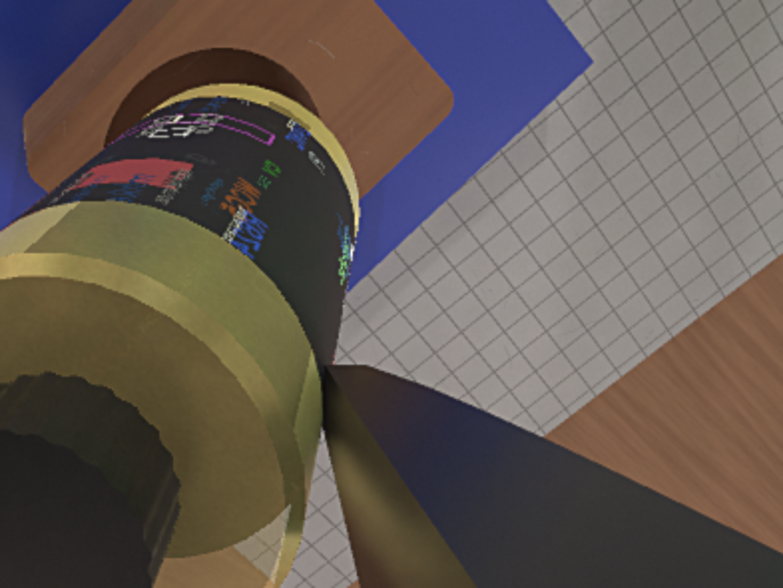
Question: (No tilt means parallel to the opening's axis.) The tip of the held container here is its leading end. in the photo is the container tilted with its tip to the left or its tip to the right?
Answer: right

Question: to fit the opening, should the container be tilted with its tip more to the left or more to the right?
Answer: left

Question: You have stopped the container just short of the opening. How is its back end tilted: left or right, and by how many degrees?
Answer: Left, 25.7°

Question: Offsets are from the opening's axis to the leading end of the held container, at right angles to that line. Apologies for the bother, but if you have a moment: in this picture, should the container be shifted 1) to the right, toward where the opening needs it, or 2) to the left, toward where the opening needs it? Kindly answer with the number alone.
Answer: 1

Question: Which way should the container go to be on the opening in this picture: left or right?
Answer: right

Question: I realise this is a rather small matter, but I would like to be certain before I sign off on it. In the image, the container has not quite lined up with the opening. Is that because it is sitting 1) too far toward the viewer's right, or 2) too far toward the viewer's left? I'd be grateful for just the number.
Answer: 2

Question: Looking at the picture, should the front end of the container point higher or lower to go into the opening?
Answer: higher

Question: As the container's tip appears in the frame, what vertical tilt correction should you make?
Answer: Tip tilted up
